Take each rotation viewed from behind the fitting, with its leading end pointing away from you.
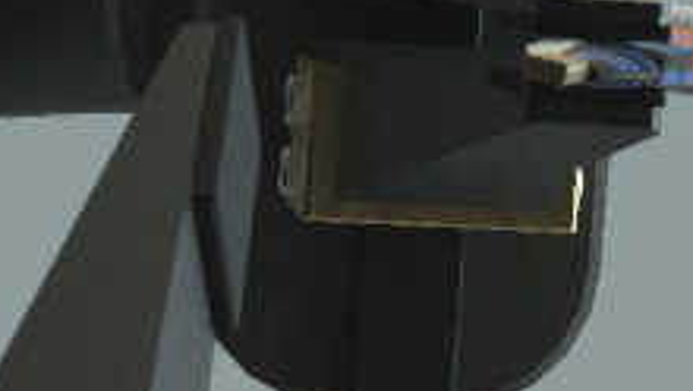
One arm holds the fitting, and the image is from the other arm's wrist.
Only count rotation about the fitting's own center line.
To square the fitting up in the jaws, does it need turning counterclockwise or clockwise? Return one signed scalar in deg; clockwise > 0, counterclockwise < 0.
8
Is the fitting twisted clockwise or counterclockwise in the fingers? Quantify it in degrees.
Counterclockwise, 8 deg
